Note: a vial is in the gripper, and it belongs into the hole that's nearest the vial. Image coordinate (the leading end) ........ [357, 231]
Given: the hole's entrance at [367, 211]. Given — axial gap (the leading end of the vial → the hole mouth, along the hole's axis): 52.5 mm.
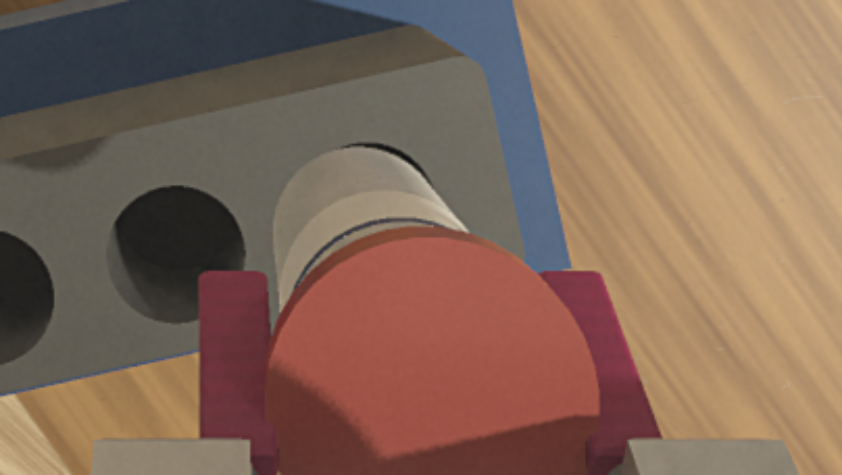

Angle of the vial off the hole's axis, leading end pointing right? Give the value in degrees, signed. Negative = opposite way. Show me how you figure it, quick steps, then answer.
Leading end at [357, 231]
50 mm back along its center line: [393, 316]
If it were straight, that would be at [407, 340]
The difference has a component of 14.3 px left
At about 8.19 px/mm, that's 14.3 / 8.19 = 1.7 mm
Its back end leans asin(1.7 / 50) = 2° that way, so its leading end points right
Answer: 2
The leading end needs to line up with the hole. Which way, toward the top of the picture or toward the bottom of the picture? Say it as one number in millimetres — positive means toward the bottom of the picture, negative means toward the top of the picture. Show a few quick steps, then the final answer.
Leading end at [357, 231], hole at [367, 211]
Gap along the axis ≈ 52.5 mm
Pushed straight in, it lands at [325, 161]
Its miss has a component of 49.7 px toward the top of the picture
Scale that way ≈ 4.99 px/mm
Offset = 49.7 / 4.99 = 10.0 mm
Answer: 10.0
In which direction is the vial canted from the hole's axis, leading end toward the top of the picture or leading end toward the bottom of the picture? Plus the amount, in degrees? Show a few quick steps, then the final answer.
Leading end at [357, 231]
50 mm back along its center line: [393, 316]
If it were straight, that would be at [407, 340]
The difference has a component of 23.9 px toward the top of the picture
At about 8.12 px/mm, that's 23.9 / 8.12 = 2.9 mm
Its back end leans asin(2.9 / 50) = 3° that way, so its leading end points toward the bottom of the picture
Answer: down, 3 degrees
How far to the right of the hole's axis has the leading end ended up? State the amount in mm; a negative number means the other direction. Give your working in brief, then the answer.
Leading end at [357, 231], hole at [367, 211]
Gap along the axis ≈ 52.5 mm
Pushed straight in, it lands at [325, 161]
Its miss has a component of 42.3 px left
Scale that way ≈ 5.02 px/mm
Offset = 42.3 / 5.02 = 8.4 mm
Answer: -8.4
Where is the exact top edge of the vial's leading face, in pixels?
[357, 154]
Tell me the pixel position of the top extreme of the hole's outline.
[367, 142]
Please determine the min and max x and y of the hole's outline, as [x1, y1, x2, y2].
[298, 142, 436, 280]
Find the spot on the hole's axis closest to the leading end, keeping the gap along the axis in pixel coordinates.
[410, 293]
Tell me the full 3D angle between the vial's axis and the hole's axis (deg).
4 degrees
